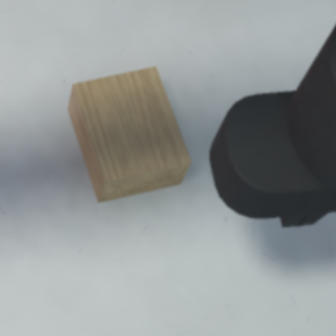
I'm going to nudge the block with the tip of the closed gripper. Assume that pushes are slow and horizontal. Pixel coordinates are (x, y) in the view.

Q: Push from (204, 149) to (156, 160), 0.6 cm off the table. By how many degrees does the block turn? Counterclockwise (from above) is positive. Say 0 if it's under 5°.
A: -21
